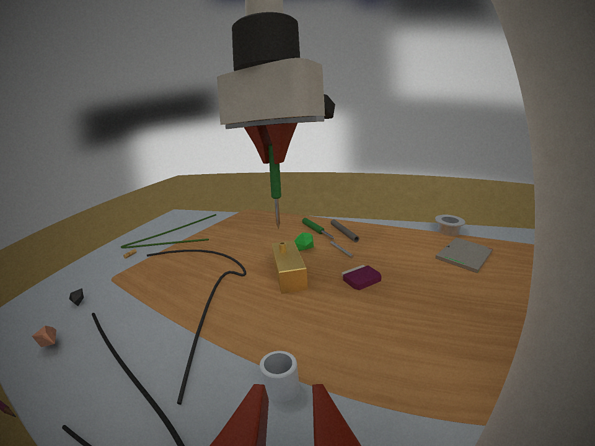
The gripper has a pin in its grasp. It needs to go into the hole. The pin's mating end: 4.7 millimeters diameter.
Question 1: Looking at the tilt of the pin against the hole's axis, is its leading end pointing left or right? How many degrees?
left, 1°

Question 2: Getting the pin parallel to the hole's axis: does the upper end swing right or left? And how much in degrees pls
left, 1°

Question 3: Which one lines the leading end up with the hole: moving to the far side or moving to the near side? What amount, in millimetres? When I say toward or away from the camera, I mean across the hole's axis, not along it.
Hard to tell from this view: somewhere between 4.0 mm to the near side and 8.0 mm to the far side. A closer look or another angle would help.

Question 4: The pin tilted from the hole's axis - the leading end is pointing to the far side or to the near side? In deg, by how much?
near side, 4°

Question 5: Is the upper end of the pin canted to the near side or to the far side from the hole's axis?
far side

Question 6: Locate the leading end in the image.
(278, 229)

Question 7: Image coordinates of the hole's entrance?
(282, 243)

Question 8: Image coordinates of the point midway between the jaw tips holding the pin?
(273, 163)

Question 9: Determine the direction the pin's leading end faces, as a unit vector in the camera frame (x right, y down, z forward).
[0.04, 0.96, 0.28]

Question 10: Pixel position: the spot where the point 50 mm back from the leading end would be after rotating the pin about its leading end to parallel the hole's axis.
(274, 187)

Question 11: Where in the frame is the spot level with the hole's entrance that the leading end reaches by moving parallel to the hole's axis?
(279, 243)
